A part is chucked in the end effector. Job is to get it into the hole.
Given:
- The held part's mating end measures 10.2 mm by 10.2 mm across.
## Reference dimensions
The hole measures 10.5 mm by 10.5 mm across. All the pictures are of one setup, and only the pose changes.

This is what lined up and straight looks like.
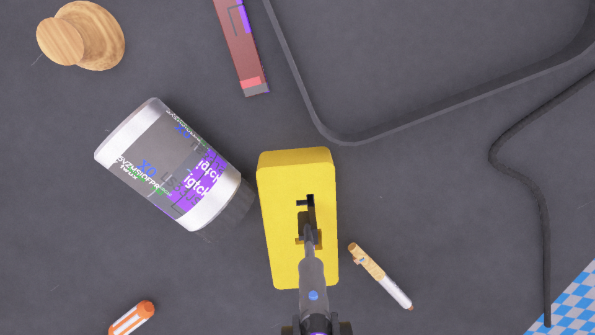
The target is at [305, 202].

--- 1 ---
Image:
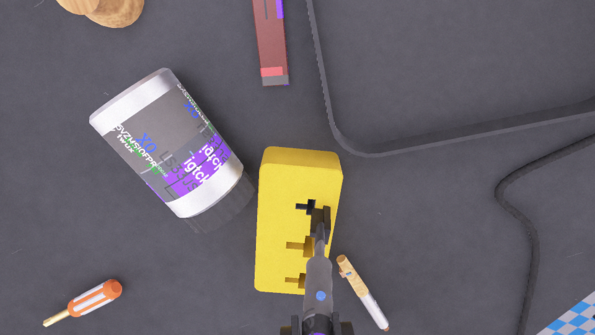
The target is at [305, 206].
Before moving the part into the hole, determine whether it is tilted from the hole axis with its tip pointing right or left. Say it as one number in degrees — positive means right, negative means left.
4
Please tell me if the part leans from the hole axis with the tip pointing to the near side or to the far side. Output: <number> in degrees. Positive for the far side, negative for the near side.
-1
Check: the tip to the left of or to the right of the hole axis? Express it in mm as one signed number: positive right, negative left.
9
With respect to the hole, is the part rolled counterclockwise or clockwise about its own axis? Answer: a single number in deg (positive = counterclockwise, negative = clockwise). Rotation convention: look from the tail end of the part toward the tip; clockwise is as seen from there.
-2
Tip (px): [320, 210]

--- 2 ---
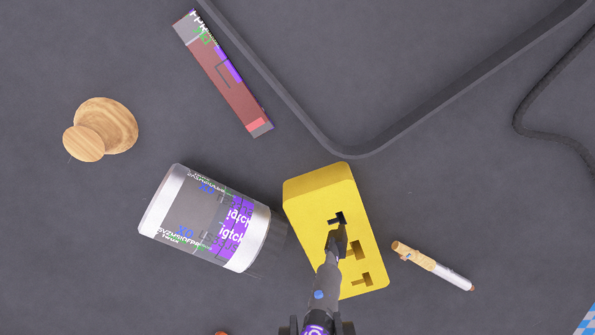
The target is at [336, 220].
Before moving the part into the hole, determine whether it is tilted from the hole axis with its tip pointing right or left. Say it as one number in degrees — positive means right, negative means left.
11
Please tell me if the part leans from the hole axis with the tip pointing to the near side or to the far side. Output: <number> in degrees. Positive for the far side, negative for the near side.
14
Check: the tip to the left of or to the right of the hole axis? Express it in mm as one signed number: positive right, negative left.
0
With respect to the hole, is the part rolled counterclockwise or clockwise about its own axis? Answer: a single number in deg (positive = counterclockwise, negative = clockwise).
-6
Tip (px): [338, 230]

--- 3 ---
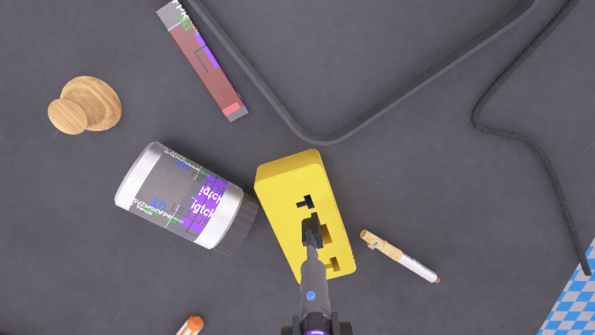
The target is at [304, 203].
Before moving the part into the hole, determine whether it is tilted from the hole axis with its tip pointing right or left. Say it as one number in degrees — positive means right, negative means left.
2
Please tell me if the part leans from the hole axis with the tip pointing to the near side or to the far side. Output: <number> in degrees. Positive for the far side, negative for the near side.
4
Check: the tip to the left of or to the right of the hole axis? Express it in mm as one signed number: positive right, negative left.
3
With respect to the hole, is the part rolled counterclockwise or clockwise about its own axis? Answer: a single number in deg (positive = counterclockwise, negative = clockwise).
-2
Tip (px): [310, 218]

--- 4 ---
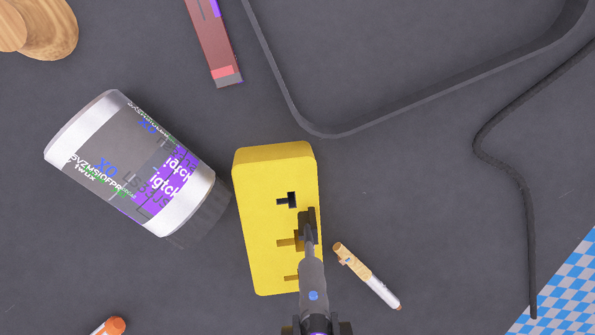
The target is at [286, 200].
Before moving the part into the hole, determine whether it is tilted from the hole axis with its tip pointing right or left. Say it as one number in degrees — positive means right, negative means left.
4
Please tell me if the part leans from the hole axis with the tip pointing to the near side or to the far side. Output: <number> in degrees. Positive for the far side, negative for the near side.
0
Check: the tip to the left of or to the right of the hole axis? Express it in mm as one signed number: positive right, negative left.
10
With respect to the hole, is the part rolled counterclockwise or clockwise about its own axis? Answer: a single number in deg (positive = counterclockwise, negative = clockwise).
0
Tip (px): [306, 212]
